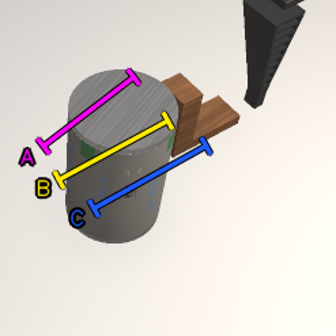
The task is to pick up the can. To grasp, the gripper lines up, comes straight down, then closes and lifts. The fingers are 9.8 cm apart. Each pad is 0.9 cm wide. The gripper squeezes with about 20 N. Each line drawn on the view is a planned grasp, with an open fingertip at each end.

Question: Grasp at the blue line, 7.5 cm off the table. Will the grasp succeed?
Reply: No.
